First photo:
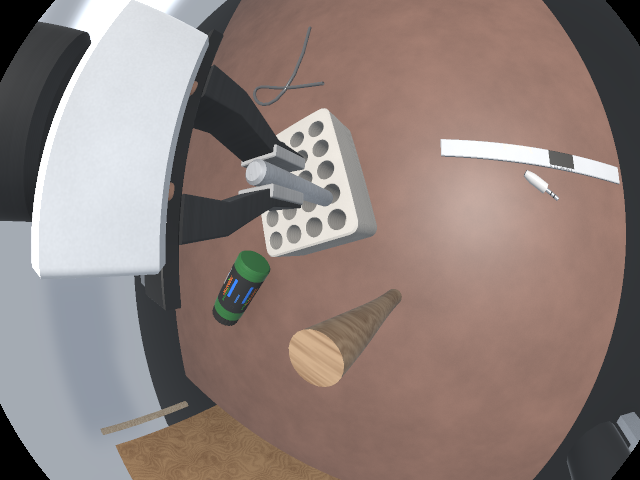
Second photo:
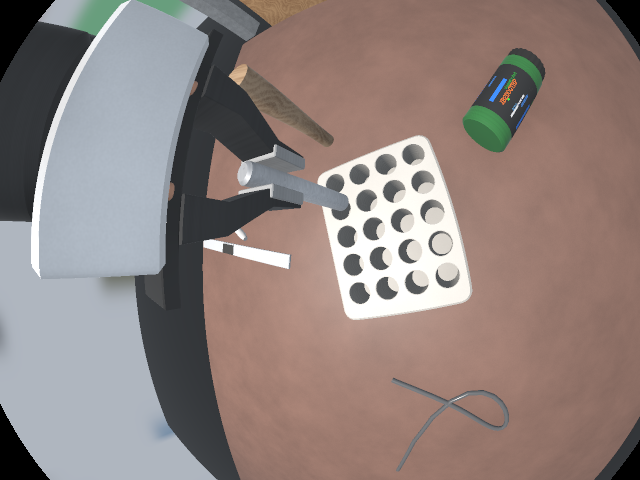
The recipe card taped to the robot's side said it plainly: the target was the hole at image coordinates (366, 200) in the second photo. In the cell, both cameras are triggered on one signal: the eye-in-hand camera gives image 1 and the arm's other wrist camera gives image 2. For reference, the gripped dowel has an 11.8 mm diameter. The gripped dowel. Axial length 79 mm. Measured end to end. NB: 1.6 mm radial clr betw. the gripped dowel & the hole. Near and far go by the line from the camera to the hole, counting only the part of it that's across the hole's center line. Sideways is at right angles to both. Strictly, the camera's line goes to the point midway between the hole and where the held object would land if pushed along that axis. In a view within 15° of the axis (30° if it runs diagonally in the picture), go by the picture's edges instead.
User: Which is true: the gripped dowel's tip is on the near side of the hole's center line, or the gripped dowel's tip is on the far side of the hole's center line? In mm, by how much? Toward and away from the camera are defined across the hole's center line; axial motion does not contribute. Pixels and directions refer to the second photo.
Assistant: Far side, 14.5 mm

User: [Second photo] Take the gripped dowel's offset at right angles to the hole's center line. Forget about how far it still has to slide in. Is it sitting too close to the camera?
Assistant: No
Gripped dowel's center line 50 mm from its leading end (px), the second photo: (289, 185)
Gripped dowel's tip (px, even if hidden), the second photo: (342, 202)
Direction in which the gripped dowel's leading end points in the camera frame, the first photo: [0.37, -0.02, 0.93]
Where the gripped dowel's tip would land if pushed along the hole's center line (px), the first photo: (327, 199)
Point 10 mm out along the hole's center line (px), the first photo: (300, 200)
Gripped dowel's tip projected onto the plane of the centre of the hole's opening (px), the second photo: (344, 203)
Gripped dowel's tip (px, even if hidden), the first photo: (326, 198)
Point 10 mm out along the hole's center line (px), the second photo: (360, 197)
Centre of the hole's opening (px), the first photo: (308, 202)

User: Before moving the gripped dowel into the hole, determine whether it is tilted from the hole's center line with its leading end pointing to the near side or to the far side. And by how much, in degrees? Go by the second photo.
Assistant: Near side, 8°
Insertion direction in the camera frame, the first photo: [0.49, 0.01, 0.87]
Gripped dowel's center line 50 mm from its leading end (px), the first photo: (289, 184)
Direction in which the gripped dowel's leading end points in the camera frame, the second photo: [0.60, 0.05, 0.80]

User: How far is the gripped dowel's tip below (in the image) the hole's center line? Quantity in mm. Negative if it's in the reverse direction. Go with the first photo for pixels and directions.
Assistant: -6.6

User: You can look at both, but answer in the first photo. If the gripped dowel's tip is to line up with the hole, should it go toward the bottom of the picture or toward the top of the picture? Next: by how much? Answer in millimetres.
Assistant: Down, 6.6 mm
